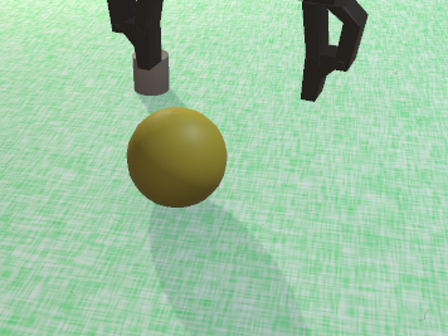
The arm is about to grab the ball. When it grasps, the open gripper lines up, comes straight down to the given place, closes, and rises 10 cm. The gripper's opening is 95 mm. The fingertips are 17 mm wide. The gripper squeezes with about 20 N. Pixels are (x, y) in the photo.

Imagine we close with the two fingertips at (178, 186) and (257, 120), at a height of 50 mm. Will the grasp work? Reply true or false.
false
